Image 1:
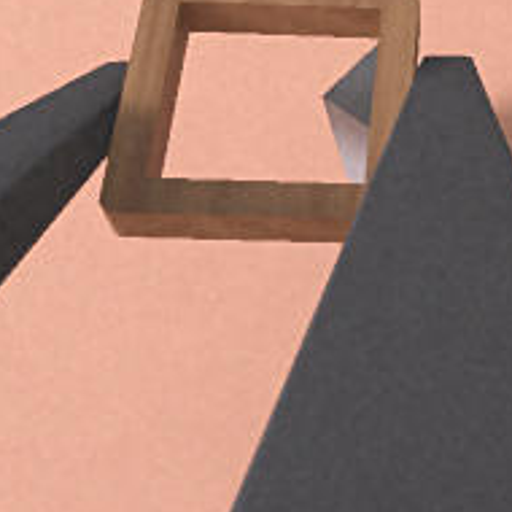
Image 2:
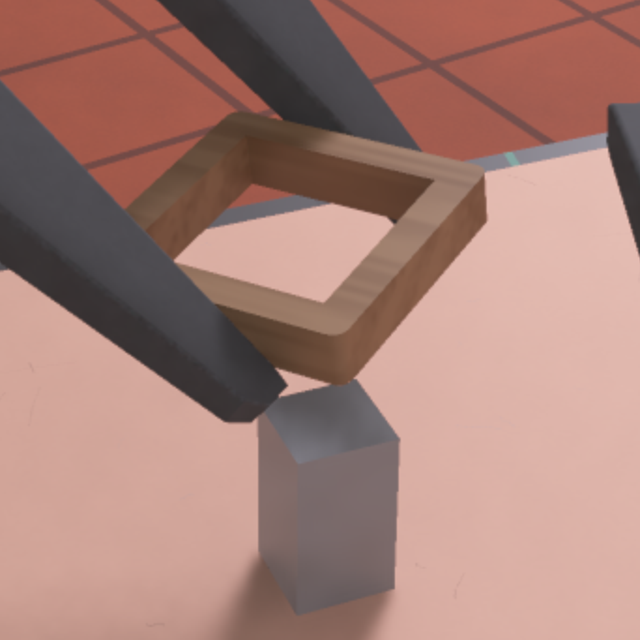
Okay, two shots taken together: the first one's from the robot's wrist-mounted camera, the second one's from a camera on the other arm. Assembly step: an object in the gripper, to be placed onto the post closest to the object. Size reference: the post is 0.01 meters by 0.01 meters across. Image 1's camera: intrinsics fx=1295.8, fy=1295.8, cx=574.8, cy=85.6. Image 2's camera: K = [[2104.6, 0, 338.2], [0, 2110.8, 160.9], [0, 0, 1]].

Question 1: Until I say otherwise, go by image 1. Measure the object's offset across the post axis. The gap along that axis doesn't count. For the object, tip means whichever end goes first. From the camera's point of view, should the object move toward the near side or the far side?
Toward the far side.
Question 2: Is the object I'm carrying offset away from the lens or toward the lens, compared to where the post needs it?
It's offset toward the lens.
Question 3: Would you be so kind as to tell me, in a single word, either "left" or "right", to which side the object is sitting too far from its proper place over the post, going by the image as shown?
left
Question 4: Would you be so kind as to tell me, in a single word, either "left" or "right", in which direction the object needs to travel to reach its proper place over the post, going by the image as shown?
right
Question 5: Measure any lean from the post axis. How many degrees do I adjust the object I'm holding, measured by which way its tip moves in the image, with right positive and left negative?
3.7°
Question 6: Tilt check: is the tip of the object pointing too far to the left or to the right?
left
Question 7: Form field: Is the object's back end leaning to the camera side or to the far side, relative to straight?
The back end leans 5.1° to the camera side.
